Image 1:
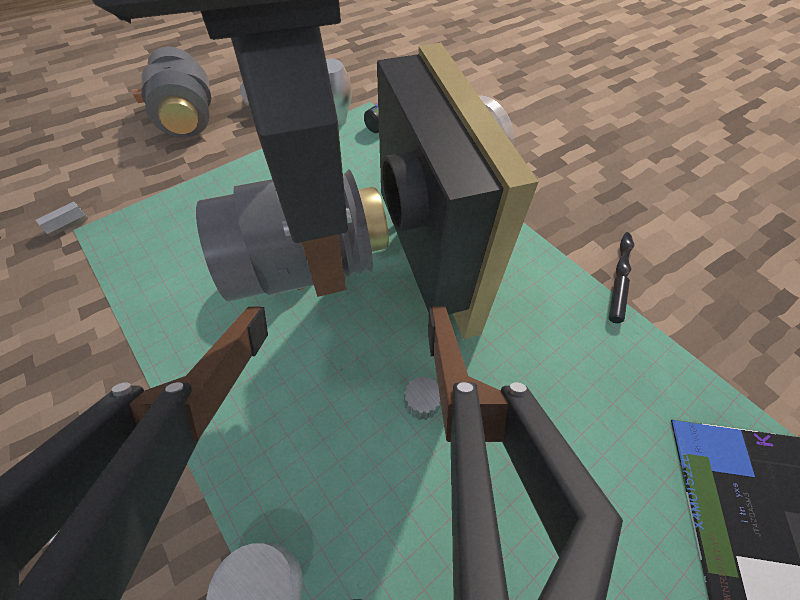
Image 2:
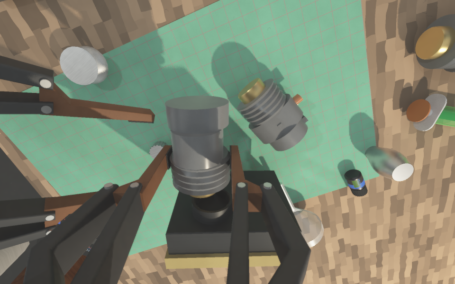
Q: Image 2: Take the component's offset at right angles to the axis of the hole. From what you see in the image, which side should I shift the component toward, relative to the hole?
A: The right
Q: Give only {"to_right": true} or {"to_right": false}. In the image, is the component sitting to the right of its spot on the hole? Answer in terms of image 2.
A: {"to_right": false}
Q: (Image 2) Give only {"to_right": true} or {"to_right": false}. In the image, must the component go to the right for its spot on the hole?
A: {"to_right": true}
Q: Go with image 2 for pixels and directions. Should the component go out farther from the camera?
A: No
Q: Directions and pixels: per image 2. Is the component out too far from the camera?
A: Yes
